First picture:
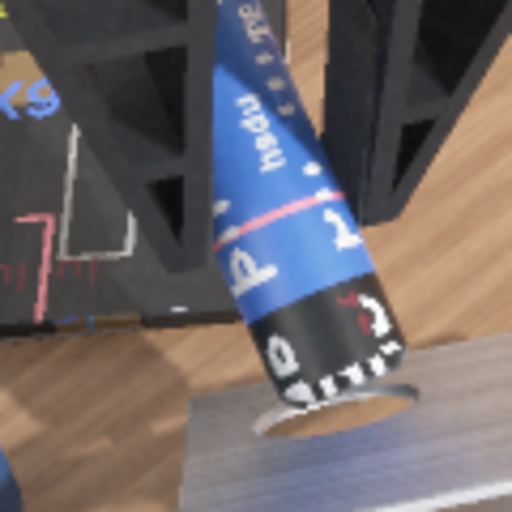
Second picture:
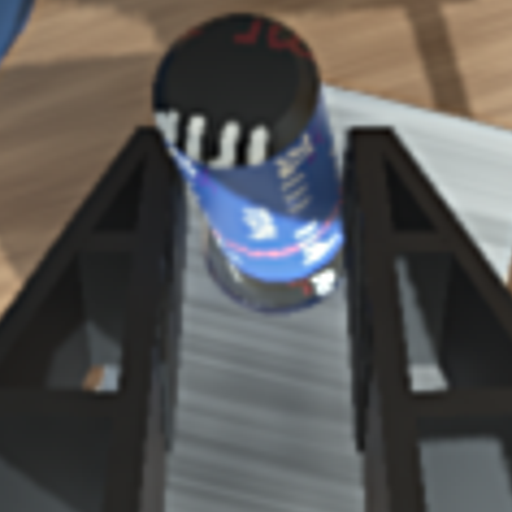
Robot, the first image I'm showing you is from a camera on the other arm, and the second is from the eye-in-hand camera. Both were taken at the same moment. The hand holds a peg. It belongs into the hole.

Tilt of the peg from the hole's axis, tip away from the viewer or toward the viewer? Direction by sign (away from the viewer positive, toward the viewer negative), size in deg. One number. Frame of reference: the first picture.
-16
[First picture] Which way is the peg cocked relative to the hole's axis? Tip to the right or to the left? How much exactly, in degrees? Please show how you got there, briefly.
Tip at [350, 388]
30 mm back along its center line: [258, 176]
If it were straight, that would be at [305, 162]
The difference has a component of 48.6 px to the left
At about 7.89 px/mm, that's 48.6 / 7.89 = 6.2 mm
Its tail end leans asin(6.2 / 30) = 12° that way, so its tip points to the right
Final answer: 12° right
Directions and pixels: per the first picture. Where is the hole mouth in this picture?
[337, 409]
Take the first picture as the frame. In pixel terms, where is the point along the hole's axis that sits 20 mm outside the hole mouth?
[306, 260]
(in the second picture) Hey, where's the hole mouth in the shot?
[277, 238]
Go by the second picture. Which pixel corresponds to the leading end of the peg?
[291, 245]
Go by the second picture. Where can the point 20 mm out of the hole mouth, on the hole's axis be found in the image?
[278, 236]
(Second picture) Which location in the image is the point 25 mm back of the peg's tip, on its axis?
[268, 180]
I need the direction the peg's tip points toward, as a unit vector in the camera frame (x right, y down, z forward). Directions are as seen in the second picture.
[0.13, 0.41, 0.90]
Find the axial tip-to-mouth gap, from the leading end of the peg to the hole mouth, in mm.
2.5
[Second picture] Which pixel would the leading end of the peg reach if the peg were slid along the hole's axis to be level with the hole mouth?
[291, 245]
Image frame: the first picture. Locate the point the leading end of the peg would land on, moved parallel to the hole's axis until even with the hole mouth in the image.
[354, 407]
